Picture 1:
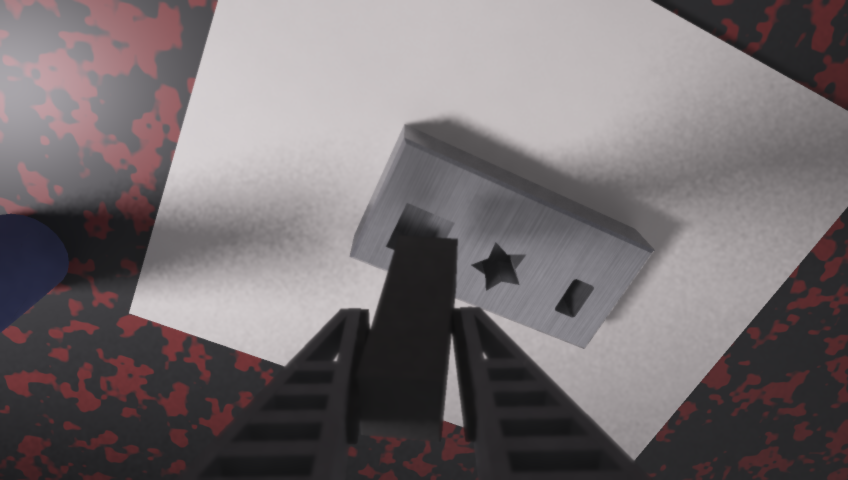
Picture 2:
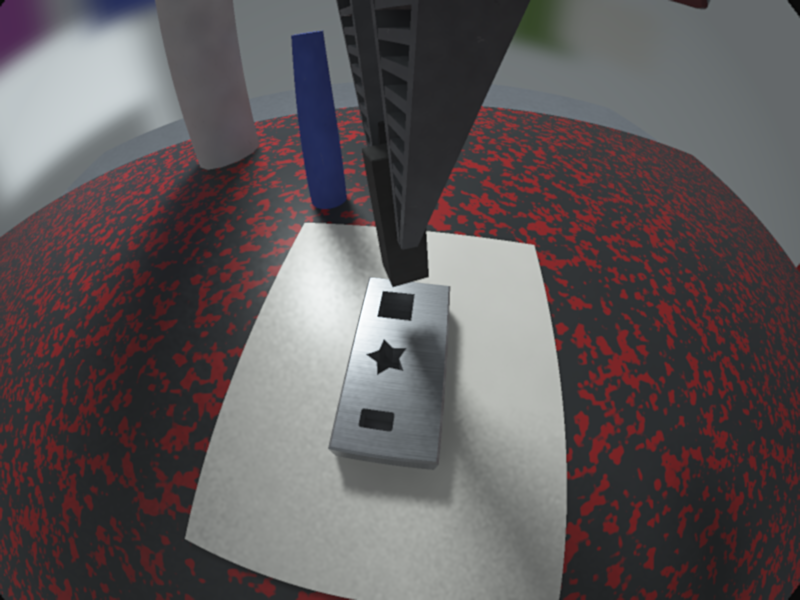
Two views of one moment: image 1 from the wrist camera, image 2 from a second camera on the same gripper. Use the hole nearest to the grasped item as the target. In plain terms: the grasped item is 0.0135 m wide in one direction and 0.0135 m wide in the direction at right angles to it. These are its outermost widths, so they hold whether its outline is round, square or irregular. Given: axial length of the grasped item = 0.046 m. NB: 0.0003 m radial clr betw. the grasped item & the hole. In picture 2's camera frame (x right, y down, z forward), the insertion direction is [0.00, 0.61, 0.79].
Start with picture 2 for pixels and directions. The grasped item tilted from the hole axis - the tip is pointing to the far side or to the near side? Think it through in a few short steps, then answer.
If it were straight, the grasped item would be seen about 43° from end-on
It's seen about 49° from end-on
Its rear end leans 49 - 43 = 6° to the far side, so its tip points to the near side
=> Near side
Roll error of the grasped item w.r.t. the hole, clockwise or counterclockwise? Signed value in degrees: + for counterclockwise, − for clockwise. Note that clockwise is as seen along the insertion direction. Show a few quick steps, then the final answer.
Across its tip, its midline runs from [387, 276] to [422, 266]
Matched to the hole, that would run from [386, 271] to [423, 271]
So it's rolled about 25° counterclockwise
=> 25
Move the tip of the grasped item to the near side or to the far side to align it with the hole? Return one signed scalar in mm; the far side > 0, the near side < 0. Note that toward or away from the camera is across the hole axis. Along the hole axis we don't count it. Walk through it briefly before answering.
Picture 2: tip at [405, 271], hole at [396, 305]
Picture 1: tip at [428, 261], hole at [420, 234]
Let g be the gap along the axis, d the offset away from picture 2's camera, and s the offset to the right in picture 2
s ≈ 3.2 mm
In picture 2 it looks 12.3 mm out along the axis: 0.6 g + 0.8 d - 0.02 s = 12.3
In picture 1 it looks 1.6 mm across the axis (right is positive): -0.94 d + 0.35 s = 1.6
Solving: g = 21.3 mm, d = -0.5 mm
=> 0.5
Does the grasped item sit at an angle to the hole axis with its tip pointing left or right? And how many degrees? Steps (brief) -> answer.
Tip at [405, 271]
10 mm back along its center line: [402, 249]
If it were straight, that would be at [405, 251]
The difference has a component of 3.3 px left
At about 2.93 px/mm, that's 3.3 / 2.93 = 1.1 mm
Its rear end leans asin(1.1 / 10) = 6° that way, so its tip points right
=> Right, 6°
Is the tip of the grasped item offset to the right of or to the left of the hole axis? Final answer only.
Right
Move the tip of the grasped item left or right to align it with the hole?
Left
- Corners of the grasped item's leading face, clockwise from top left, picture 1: [398, 234], [458, 237], [456, 287], [400, 283]
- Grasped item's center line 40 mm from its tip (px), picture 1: [404, 384]
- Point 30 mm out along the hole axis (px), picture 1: [422, 291]
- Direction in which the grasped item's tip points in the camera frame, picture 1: [0.11, -0.49, 0.87]
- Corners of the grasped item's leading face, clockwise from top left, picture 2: [382, 265], [416, 256], [429, 277], [392, 288]
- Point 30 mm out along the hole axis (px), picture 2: [396, 252]
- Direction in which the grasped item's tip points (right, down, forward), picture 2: [0.11, 0.69, 0.72]
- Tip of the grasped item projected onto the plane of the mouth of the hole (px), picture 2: [404, 306]
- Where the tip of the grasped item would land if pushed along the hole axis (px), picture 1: [425, 225]
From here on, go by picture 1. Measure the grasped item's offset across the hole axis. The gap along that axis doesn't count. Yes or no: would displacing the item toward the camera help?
No
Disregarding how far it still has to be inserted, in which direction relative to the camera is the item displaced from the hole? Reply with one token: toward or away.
toward
